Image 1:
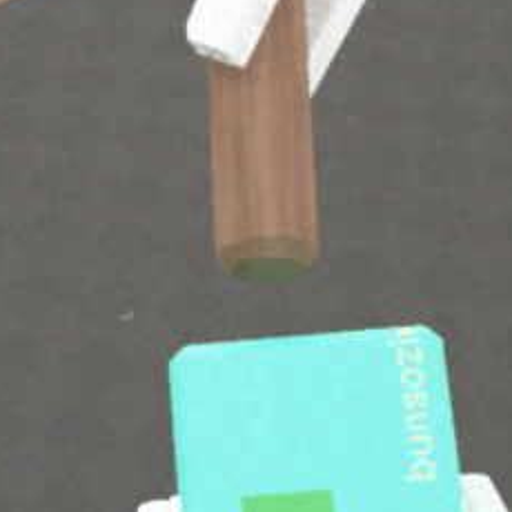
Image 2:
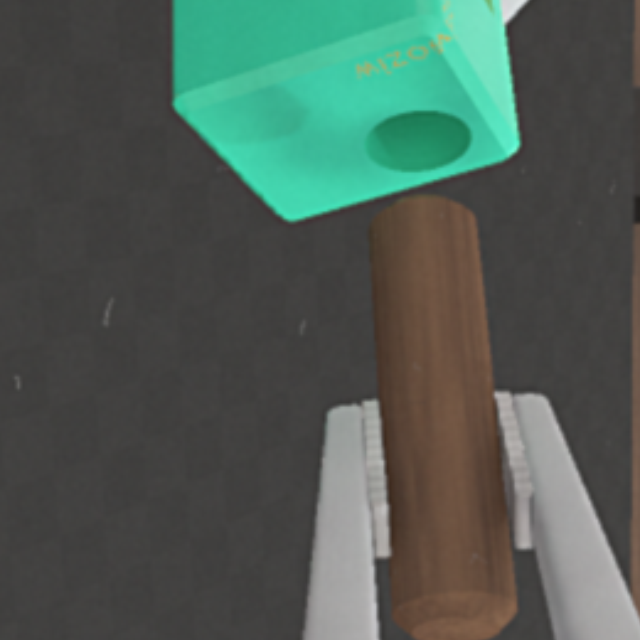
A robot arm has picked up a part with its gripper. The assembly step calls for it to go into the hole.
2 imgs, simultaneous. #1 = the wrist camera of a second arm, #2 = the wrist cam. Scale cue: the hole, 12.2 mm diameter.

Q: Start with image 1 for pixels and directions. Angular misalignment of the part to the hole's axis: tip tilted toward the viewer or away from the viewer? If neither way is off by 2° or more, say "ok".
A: ok
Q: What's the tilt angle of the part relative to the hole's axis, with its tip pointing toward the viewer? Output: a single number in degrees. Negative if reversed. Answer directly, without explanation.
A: -1
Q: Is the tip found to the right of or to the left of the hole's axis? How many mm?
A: 1.8 mm right
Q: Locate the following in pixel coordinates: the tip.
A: (267, 270)
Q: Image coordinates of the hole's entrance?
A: (260, 363)
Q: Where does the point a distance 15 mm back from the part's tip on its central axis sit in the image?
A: (262, 148)
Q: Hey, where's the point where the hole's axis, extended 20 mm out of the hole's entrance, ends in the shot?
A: (245, 197)
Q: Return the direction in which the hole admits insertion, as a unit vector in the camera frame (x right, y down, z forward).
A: [0.08, 0.96, -0.27]
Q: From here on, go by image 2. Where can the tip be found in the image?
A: (421, 216)
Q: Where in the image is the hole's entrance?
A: (418, 142)
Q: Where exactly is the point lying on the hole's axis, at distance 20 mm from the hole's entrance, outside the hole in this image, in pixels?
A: (432, 297)
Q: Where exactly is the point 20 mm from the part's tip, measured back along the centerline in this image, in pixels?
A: (434, 377)
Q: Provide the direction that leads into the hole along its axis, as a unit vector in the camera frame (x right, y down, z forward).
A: [-0.05, -0.89, 0.45]
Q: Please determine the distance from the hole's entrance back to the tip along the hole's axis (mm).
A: 10.9
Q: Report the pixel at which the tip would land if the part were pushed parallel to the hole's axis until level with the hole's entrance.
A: (413, 134)
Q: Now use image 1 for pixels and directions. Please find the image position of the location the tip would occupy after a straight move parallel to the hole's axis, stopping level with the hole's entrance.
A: (276, 361)
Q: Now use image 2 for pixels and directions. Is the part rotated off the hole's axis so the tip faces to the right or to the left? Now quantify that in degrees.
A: 0°
